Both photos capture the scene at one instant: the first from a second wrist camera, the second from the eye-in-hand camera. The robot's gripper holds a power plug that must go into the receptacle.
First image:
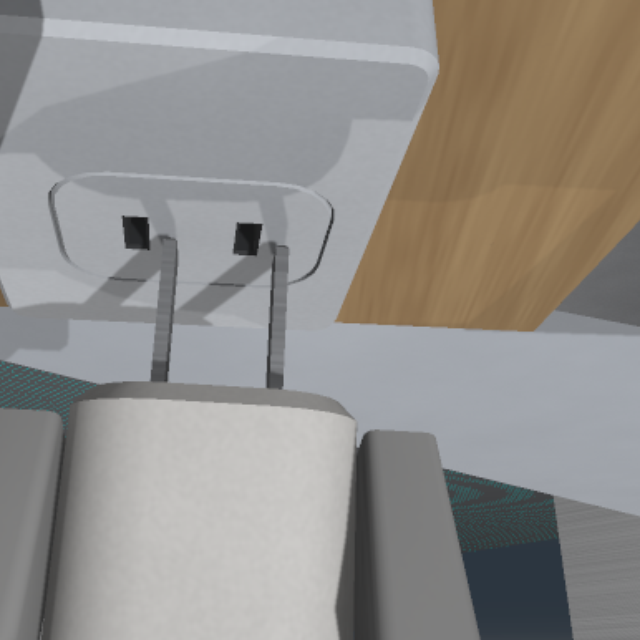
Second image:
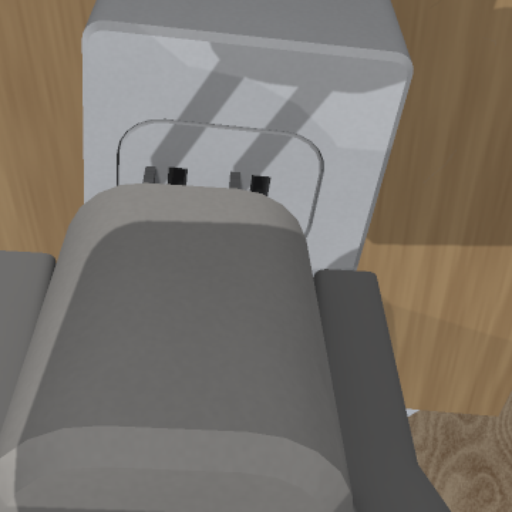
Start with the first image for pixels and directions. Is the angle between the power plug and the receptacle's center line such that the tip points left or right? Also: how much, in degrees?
Right, 2°

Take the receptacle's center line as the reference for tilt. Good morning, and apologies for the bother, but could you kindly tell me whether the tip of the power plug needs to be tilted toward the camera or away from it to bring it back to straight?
Away

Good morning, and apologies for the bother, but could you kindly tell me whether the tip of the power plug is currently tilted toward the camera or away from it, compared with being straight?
Toward

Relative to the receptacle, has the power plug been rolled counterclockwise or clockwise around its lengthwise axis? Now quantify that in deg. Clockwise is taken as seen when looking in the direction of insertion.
Counterclockwise, 1°

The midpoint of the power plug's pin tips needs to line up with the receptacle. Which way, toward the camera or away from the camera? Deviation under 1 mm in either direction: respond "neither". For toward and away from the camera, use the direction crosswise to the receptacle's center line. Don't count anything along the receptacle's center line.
Toward

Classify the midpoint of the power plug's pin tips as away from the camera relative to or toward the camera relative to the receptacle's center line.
Away

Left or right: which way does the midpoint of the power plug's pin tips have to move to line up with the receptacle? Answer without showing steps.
Left

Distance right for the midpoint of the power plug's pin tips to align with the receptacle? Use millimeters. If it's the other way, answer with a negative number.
-4

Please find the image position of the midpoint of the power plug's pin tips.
(226, 249)

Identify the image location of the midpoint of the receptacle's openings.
(192, 236)

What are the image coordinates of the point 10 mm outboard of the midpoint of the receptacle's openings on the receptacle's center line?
(187, 316)

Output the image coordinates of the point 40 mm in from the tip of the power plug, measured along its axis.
(200, 619)

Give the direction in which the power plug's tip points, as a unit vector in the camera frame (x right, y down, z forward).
[0.05, -0.95, 0.32]

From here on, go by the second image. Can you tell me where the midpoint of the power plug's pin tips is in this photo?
(192, 185)

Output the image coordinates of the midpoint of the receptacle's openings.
(217, 191)

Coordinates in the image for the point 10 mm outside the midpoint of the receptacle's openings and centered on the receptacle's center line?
(214, 236)

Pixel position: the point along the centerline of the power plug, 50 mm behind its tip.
(172, 465)

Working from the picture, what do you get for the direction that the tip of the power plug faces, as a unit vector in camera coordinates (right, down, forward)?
[-0.03, -0.44, 0.90]

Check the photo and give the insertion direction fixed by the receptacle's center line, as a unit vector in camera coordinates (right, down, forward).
[0.02, -0.57, 0.82]

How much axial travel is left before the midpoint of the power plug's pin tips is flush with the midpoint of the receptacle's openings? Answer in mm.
1 mm

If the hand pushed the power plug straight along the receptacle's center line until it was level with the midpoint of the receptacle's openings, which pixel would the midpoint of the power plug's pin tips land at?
(192, 182)

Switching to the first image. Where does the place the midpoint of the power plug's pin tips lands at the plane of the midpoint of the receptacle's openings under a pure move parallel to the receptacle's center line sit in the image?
(226, 243)
